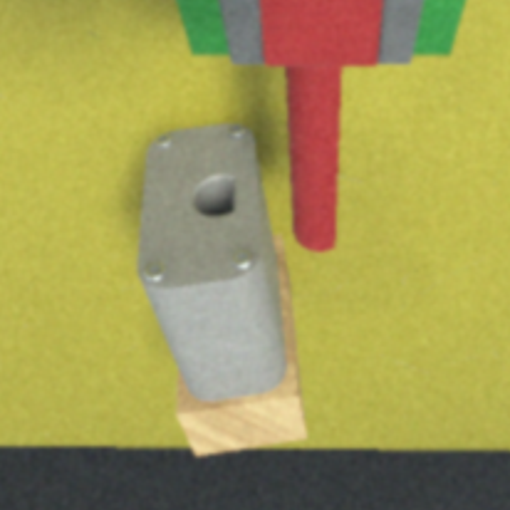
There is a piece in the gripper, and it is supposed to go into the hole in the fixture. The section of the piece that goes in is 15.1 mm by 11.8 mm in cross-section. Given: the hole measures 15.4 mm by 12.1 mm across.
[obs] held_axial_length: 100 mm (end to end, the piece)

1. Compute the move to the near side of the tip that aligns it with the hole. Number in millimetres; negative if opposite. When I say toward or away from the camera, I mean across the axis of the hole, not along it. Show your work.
Tip at (319, 228), hole at (218, 195)
Gap along the axis ≈ 6.4 mm
Pushed straight in, it lands at (321, 242)
Its miss has a component of 67.2 px to the near side
Scale that way ≈ 2.62 px/mm
Offset = 67.2 / 2.62 = 25.6 mm
Final answer: -25.6

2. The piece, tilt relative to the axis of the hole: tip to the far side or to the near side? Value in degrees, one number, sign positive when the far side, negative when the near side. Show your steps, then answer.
Tip at (319, 228)
50 mm back along its center line: (320, 101)
If it were straight, that would be at (303, 89)
The difference has a component of 14.6 px to the near side
At about 2.93 px/mm, that's 14.6 / 2.93 = 5.0 mm
Its back end leans asin(5.0 / 50) = 6° that way, so its tip points to the far side
Final answer: 6

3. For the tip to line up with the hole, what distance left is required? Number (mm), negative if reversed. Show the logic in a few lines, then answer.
Tip at (319, 228), hole at (218, 195)
Gap along the axis ≈ 6.4 mm
Pushed straight in, it lands at (321, 242)
Its miss has a component of 91.7 px right
Scale that way ≈ 3.44 px/mm
Offset = 91.7 / 3.44 = 26.7 mm
Final answer: 26.7
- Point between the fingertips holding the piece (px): (321, 36)
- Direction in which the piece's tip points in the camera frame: [0.00, 0.67, 0.74]
